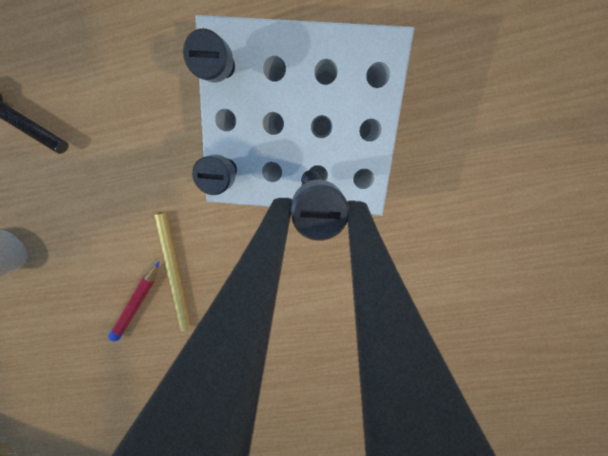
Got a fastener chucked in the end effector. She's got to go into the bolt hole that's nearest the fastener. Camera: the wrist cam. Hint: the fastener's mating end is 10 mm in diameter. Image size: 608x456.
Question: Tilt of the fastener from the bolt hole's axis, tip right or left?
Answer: Left

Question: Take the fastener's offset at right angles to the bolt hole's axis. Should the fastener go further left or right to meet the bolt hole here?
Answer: right

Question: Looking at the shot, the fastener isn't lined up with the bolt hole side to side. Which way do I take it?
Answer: Right
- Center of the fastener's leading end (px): (310, 179)
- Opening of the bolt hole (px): (317, 175)
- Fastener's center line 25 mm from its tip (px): (313, 189)
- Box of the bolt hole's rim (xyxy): [307, 165, 327, 185]
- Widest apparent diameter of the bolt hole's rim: 21 px
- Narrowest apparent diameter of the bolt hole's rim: 20 px
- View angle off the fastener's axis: 11°
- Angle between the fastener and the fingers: 19°
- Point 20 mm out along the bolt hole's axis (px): (316, 182)
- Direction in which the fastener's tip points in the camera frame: [-0.03, -0.35, 0.94]
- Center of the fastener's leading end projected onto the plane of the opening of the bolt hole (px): (311, 175)
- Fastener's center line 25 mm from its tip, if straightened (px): (308, 189)
